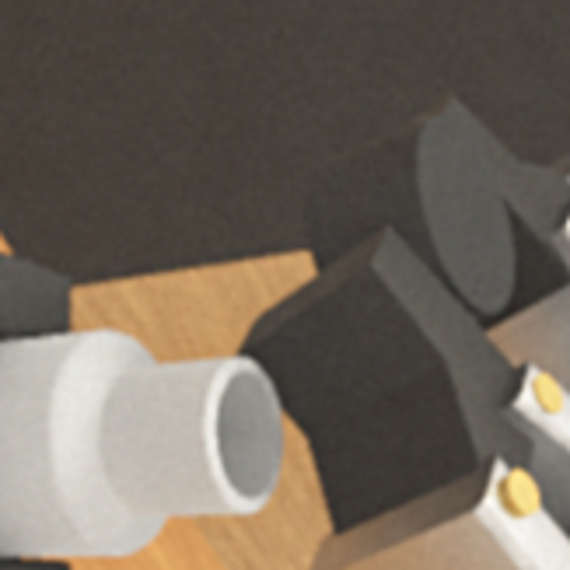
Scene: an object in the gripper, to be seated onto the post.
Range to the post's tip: 12.1 cm
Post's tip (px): (248, 435)
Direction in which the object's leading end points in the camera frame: [-0.80, 0.19, 0.57]
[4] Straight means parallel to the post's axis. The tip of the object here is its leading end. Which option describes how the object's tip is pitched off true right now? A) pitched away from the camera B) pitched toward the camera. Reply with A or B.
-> A
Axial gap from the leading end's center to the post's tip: 5 mm
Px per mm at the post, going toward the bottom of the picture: 9.6
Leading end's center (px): (358, 252)
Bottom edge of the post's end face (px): (256, 512)
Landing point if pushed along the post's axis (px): (322, 257)
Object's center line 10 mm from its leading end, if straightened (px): (439, 241)
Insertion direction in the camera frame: [-0.88, 0.04, 0.47]
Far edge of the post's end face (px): (283, 426)
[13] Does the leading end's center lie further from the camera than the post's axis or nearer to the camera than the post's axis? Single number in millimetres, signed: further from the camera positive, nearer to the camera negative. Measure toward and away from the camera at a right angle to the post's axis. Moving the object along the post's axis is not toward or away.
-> +23
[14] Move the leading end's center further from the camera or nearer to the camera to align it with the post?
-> Nearer
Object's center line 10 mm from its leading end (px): (433, 226)
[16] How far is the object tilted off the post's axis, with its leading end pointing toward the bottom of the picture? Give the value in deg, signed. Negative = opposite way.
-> +10
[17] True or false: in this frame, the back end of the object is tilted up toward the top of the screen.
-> True
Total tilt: 11 degrees
